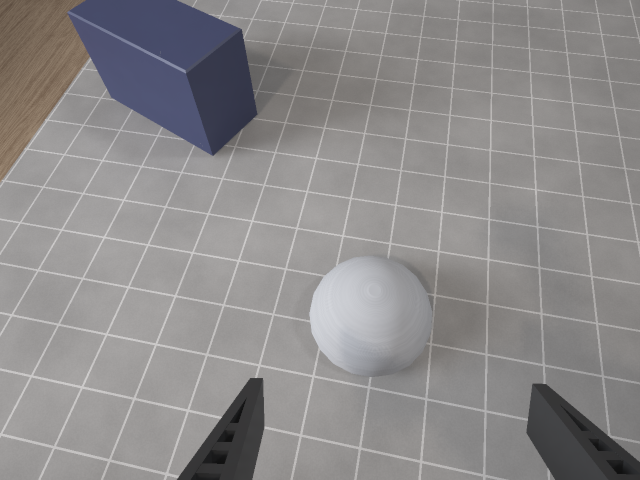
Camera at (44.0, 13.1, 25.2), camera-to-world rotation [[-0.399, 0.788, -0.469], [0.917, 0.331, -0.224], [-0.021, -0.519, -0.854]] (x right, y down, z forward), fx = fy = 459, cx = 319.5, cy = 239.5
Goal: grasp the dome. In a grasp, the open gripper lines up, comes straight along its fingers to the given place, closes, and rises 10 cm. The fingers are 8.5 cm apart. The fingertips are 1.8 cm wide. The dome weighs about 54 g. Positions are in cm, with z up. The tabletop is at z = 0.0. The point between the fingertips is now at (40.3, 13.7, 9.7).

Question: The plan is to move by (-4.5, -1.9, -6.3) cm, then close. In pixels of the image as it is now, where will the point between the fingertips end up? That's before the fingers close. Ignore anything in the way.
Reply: (373, 329)

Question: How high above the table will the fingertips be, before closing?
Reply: 3.4 cm

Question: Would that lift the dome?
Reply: No.

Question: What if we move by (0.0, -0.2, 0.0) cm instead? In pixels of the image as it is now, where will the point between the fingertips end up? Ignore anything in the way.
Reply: (389, 402)

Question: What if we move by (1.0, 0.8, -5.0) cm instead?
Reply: (392, 463)

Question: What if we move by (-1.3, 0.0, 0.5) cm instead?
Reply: (410, 364)

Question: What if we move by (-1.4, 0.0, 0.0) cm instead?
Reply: (407, 365)
